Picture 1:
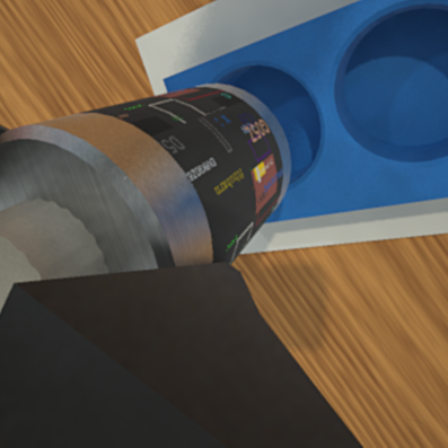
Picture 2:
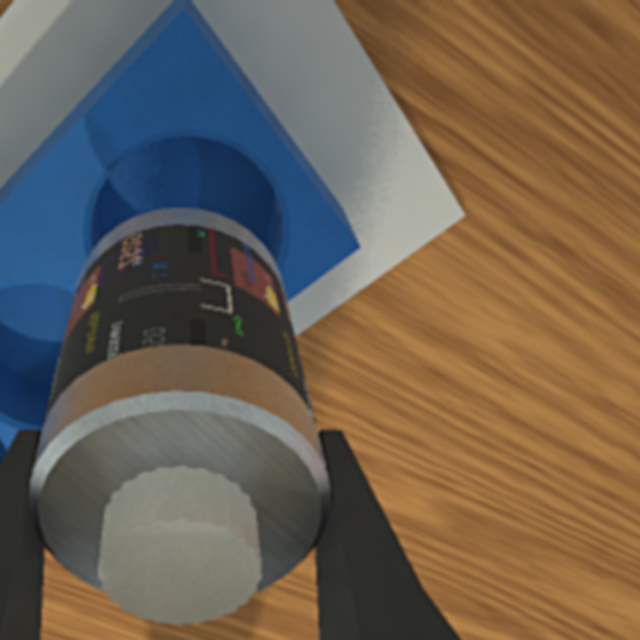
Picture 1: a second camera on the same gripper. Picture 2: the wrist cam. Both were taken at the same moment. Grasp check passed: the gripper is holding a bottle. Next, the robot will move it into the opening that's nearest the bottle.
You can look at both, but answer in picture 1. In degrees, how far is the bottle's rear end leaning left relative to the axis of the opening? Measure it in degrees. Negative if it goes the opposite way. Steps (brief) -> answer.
Leading end at x=220, y=158
50 mm back along its center line: x=136, y=211
If it were straight, that would be at x=136, y=211
The difference has a component of 0.3 px right
At about 3.33 px/mm, that's 0.3 / 3.33 = 0.1 mm
Its rear end leans asin(0.1 / 50) = 0° that way
Answer: 0
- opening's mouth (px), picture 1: x=255, y=131
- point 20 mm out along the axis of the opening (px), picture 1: x=238, y=142
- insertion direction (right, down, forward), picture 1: [0.42, -0.31, 0.85]
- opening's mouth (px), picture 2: x=186, y=241
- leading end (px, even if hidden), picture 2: x=180, y=308
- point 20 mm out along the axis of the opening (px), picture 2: x=187, y=271
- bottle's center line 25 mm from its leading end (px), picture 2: x=180, y=362
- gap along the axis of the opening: 41.2 mm
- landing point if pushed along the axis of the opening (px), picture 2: x=180, y=241
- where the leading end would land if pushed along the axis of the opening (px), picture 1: x=259, y=133
